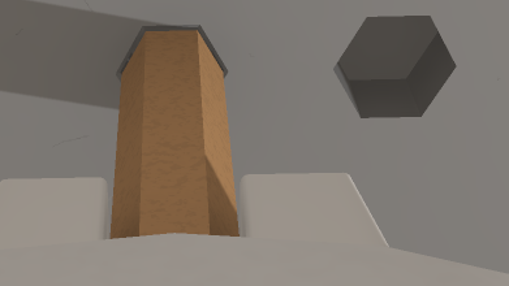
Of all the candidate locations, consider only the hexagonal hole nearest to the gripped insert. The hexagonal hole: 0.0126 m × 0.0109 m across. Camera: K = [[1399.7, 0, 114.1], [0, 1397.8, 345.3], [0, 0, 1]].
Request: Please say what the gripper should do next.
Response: It's lined up and straight, so slide it straight in.

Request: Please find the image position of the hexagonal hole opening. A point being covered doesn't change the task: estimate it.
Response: (171, 72)

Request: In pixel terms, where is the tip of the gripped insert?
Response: (172, 73)

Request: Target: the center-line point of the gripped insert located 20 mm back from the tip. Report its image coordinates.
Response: (173, 139)

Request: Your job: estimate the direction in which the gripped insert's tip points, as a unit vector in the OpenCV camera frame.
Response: [0.03, -0.52, 0.85]

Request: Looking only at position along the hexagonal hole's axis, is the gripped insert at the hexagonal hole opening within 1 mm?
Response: yes

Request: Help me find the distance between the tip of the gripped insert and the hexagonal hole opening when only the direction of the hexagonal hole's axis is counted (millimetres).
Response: 0.2 mm

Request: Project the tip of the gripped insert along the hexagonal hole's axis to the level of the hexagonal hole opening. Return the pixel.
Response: (172, 72)
